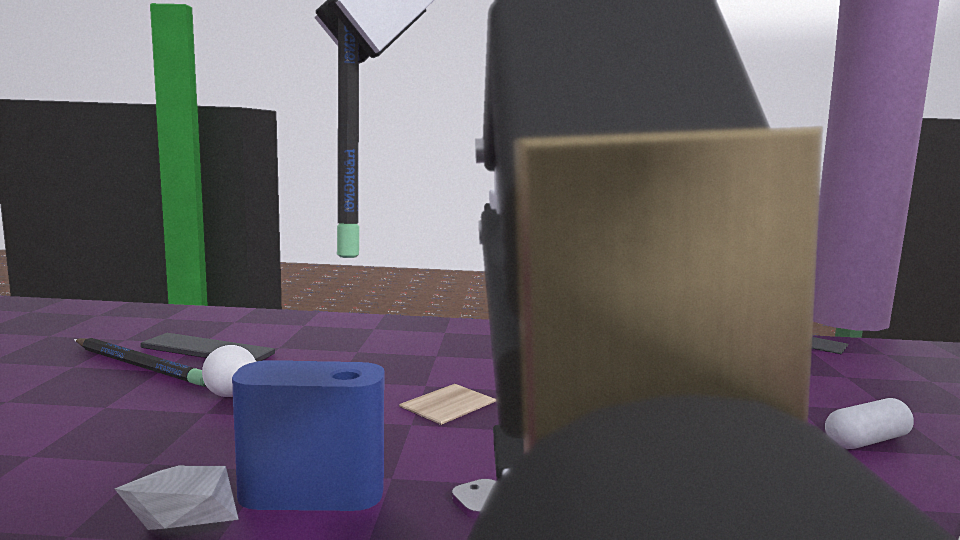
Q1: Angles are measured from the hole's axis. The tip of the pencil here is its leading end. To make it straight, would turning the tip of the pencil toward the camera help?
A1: No
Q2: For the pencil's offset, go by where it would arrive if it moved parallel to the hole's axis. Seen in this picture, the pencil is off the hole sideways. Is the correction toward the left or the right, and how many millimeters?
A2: Toward the left, 1.0 mm
